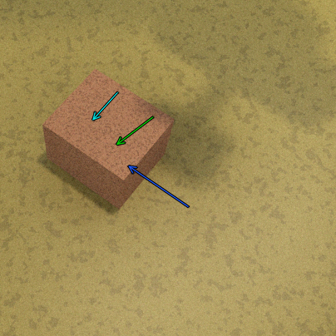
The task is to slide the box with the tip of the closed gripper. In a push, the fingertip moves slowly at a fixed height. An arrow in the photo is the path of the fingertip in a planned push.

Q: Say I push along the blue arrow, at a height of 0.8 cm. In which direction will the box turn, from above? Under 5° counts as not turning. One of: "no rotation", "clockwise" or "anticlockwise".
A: no rotation
